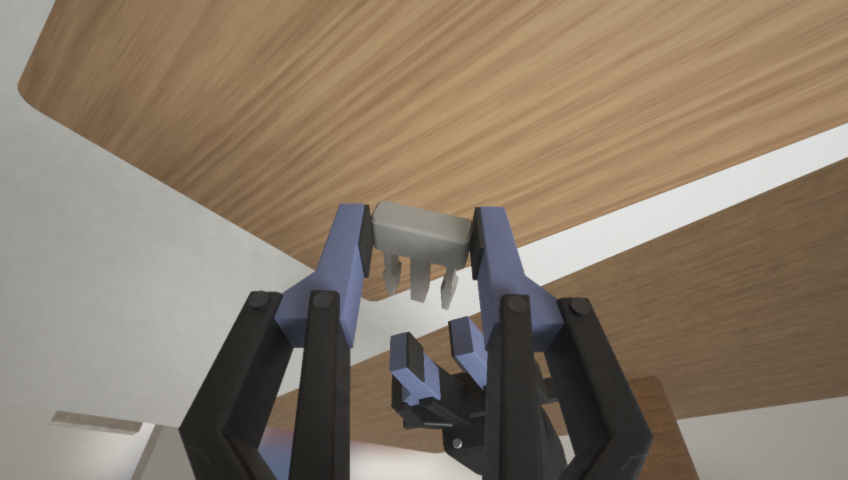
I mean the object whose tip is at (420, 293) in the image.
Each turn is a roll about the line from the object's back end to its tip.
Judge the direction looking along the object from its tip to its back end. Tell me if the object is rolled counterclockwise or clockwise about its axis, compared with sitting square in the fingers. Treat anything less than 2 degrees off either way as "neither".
counterclockwise
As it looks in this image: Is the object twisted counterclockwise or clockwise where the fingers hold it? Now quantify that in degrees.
clockwise, 15.7 degrees
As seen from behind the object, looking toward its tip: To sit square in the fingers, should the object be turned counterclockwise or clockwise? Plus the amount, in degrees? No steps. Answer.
counterclockwise, 15.7 degrees
